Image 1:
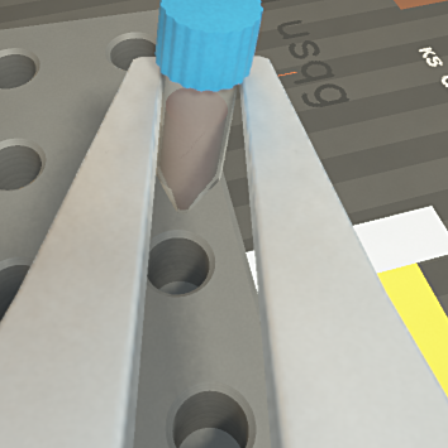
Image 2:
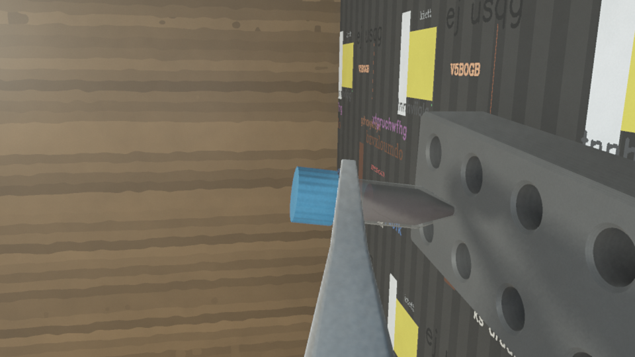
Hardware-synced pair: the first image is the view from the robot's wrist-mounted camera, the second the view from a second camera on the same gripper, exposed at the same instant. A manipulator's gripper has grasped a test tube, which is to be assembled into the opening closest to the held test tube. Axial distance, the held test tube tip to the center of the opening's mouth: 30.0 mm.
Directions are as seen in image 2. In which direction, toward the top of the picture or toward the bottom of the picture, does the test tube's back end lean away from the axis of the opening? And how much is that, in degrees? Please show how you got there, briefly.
Leading end at (454, 211)
50 mm back along its center line: (313, 196)
If it were straight, that would be at (313, 217)
The difference has a component of 20.8 px toward the top of the picture
At about 3.03 px/mm, that's 20.8 / 3.03 = 6.9 mm
Its back end leans asin(6.9 / 50) = 8° that way, so its leading end points toward the bottom of the picture
Answer: Up, 8°

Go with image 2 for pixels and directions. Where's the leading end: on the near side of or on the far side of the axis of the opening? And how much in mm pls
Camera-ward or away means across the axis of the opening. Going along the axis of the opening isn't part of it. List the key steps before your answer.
Image 2: leading end at (454, 211), opening at (525, 207)
Image 1: leading end at (182, 207), opening at (177, 262)
Let g be the gap along the axis, d the offset away from image 2's camera, and s the offset downward in image 2
s ≈ 0.3 mm
In image 2 it looks 22.9 mm out along the axis: 0.84 g + 0.54 d = 22.9
In image 1 it looks 1.8 mm across the axis (right is positive): -0.49 d - 0.87 s = 1.8
Solving: g = 30.0 mm, d = -4.2 mm
Answer: Near side, 4.2 mm

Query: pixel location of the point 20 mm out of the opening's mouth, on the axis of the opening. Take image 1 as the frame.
(175, 218)

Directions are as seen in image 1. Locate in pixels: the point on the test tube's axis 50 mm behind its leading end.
(207, 31)

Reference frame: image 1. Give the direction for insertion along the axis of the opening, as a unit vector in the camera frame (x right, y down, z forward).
[0.01, 0.71, 0.71]

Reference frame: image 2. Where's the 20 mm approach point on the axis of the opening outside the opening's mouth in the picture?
(475, 209)

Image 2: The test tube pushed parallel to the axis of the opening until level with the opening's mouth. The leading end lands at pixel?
(532, 207)

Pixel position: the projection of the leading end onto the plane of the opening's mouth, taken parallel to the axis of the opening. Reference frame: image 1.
(184, 274)

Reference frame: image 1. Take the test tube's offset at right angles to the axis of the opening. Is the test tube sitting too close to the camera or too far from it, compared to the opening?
Too close

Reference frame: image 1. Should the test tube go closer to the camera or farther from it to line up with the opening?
Farther
